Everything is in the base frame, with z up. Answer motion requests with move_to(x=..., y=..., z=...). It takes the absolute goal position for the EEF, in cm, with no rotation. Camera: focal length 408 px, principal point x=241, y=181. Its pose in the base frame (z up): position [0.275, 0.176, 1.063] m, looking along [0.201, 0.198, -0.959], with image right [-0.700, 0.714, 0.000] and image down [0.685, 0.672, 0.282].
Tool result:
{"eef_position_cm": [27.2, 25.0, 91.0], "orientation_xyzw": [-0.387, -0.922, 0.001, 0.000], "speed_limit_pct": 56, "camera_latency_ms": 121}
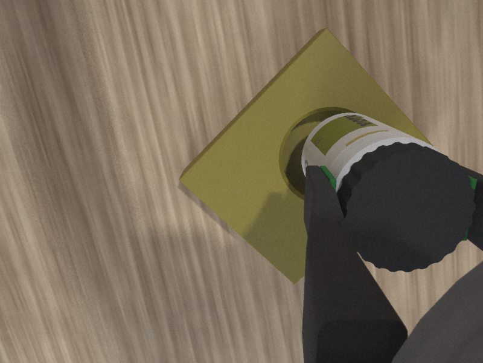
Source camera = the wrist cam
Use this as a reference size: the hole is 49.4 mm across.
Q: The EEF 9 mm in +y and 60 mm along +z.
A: move_to(x=27.2, y=25.9, z=97.0)
